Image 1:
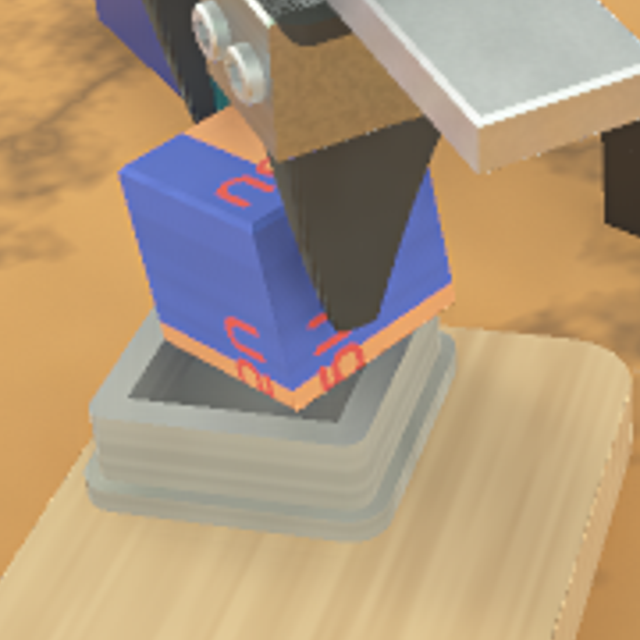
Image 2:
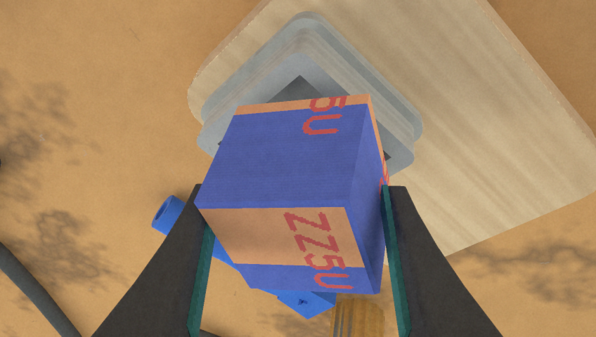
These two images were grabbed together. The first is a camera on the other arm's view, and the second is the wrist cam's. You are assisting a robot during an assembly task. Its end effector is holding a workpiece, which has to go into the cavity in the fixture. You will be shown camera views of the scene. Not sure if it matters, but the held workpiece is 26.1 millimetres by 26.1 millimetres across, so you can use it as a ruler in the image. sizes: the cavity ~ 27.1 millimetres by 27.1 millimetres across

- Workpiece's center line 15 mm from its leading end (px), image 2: [303, 203]
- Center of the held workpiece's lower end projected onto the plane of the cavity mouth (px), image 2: [321, 136]
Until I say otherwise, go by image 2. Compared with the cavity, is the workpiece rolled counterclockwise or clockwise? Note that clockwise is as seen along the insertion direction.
Clockwise
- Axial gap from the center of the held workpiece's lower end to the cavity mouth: 3.6 mm
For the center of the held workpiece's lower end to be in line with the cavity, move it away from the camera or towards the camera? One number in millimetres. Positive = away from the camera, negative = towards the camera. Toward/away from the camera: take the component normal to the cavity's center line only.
5.0
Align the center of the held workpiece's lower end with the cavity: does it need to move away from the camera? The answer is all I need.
Yes
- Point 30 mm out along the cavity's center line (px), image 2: [277, 262]
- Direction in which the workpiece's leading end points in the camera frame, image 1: [0.16, 0.87, 0.46]
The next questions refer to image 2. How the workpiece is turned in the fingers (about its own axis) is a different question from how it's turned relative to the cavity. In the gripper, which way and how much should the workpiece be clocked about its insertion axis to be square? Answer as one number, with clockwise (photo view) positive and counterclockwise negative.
17°
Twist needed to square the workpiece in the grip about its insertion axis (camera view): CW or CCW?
CW
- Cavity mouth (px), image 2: [302, 150]
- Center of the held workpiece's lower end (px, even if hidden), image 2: [318, 147]
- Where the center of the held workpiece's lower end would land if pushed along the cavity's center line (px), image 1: [313, 348]
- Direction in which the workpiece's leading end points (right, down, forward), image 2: [0.22, -0.72, 0.66]
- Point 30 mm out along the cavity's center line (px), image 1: [241, 139]
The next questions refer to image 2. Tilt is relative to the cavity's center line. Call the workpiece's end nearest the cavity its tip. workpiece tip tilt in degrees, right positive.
3
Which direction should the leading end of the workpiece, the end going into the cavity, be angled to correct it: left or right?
left
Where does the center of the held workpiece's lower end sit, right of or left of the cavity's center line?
Right
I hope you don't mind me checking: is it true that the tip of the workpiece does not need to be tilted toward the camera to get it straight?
Yes
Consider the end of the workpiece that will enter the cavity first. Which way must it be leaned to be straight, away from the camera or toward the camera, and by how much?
Away from the camera, 5°
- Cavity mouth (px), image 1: [268, 344]
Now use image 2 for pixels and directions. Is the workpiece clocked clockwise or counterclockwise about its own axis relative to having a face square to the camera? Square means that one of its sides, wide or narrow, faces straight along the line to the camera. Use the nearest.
Counterclockwise
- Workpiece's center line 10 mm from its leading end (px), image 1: [294, 258]
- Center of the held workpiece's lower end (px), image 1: [310, 325]
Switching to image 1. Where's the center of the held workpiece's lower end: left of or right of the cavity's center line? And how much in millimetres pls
5.6 mm right
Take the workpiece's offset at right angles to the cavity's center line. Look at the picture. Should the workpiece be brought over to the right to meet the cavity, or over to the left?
left
